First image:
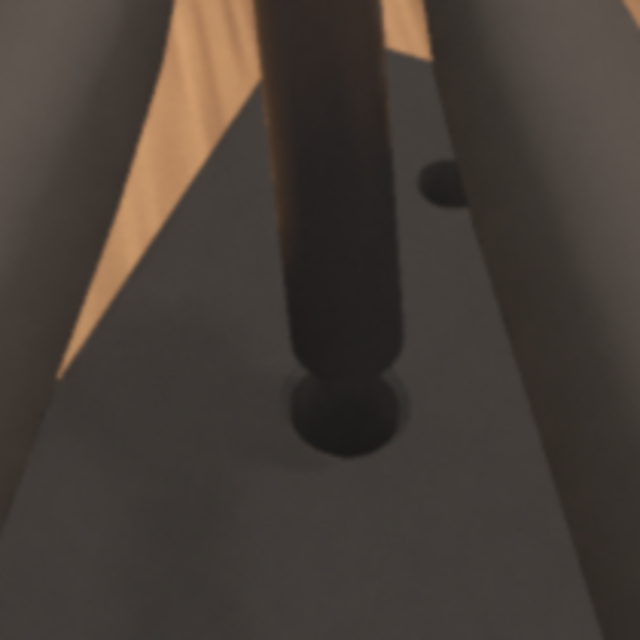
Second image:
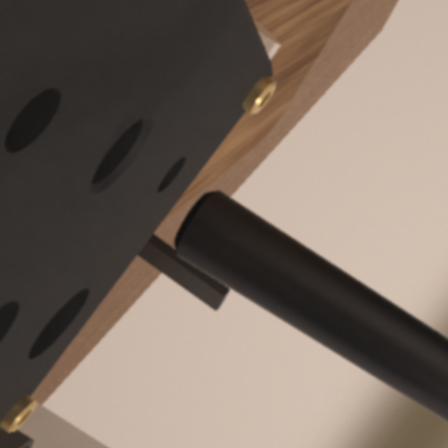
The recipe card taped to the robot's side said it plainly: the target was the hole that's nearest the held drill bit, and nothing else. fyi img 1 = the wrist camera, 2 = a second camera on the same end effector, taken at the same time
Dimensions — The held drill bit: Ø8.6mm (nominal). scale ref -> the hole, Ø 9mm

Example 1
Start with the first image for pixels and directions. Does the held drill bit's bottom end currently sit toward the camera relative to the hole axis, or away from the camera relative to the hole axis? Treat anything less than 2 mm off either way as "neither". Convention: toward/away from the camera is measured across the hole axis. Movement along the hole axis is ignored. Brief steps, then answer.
The first image: leading end at [347, 344], hole at [344, 403]
The second image: leading end at [191, 218], hole at [122, 155]
Let g be the gap along the axis, d the offset away from the first image's camera, and s the offset to the right in the first image
s ≈ 0.0 mm
In the first image it looks 4.1 mm out along the axis: 0.62 g + 0.78 d = 4.1
In the second image it looks 8.9 mm out along the axis: 0.97 g + 0.21 d + 0.09 s = 8.9
Solving: g = 9.7 mm, d = -2.5 mm
So: Toward
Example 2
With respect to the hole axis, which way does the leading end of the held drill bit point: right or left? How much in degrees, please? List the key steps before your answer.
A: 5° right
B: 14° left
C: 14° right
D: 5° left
Leading end at [347, 344]
30 mm back along its center line: [320, 34]
If it were straight, that would be at [362, 34]
The difference has a component of 41.7 px left
At about 14.97 px/mm, that's 41.7 / 14.97 = 2.8 mm
Its tail end leans asin(2.8 / 30) = 5° that way, so its leading end points right
So: A
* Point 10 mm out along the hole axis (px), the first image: [348, 315]
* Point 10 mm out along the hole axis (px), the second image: [202, 215]
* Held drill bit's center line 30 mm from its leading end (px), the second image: [423, 364]
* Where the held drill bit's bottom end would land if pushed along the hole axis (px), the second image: [111, 159]
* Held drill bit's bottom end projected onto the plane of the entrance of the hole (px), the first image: [344, 429]
